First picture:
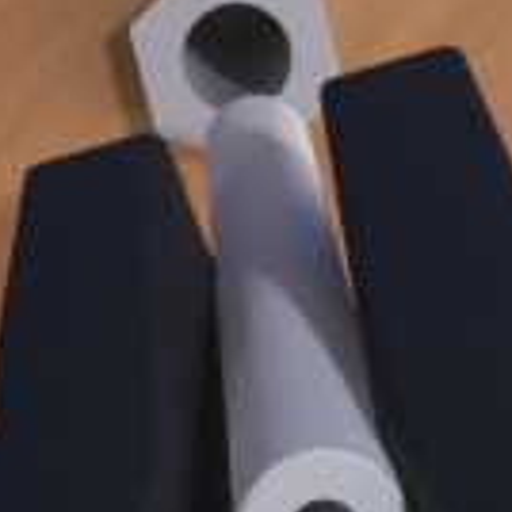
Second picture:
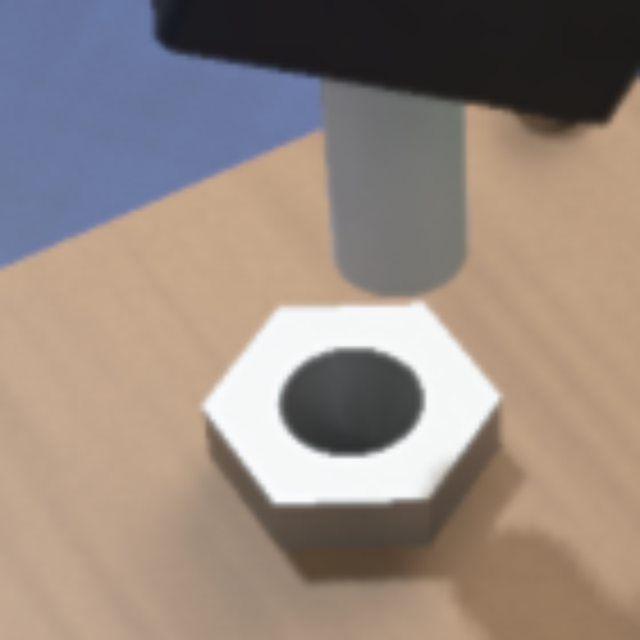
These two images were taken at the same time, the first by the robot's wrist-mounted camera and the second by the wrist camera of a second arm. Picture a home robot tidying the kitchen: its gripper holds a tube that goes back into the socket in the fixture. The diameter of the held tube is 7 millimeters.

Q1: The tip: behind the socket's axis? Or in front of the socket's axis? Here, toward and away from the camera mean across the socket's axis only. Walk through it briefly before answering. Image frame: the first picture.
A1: The first picture: tip at (256, 148), socket at (237, 57)
The second picture: tip at (400, 247), socket at (351, 401)
Let g be the gap along the axis, d the offset away from the first picture's camera, and s the offset to the right in the first picture
s ≈ 0.3 mm
In the first picture it looks 5.9 mm out along the axis: 0.26 g + 0.97 d = 5.9
In the second picture it looks 7.6 mm out along the axis: 0.66 g - 0.1 d + 0.74 s = 7.6
Solving: g = 11.6 mm, d = 3.0 mm
Answer: behind
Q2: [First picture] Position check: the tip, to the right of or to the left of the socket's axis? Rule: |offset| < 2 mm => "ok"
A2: ok
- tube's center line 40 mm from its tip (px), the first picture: (304, 423)
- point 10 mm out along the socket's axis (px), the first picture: (243, 97)
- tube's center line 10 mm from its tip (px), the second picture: (393, 104)
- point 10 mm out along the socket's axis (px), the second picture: (342, 272)
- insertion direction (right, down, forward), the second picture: [0.05, 0.64, 0.76]
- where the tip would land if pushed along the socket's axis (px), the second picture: (407, 399)
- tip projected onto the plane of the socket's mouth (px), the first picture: (248, 98)
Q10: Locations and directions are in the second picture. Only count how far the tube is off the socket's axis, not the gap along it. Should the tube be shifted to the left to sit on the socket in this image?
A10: Yes
